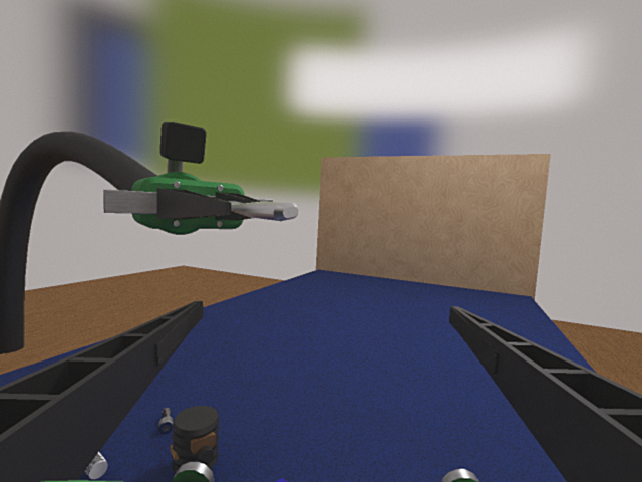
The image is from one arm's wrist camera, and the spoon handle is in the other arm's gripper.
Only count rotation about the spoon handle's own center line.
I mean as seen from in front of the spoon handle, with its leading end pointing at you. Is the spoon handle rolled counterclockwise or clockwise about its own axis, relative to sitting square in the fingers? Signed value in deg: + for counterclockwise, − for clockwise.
+11
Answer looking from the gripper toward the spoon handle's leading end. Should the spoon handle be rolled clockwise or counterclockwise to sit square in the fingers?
counterclockwise
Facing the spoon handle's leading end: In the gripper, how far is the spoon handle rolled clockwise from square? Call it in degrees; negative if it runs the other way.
-11
